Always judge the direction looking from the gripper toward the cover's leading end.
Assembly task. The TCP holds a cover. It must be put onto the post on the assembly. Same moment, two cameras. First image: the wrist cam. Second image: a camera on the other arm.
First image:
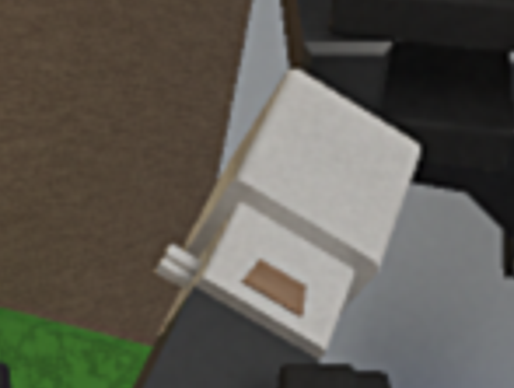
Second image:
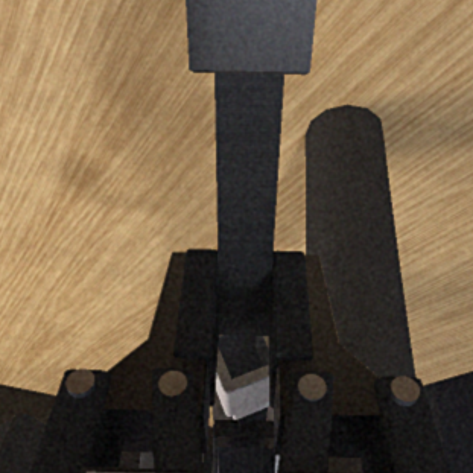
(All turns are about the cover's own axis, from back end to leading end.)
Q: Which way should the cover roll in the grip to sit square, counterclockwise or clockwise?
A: Counterclockwise
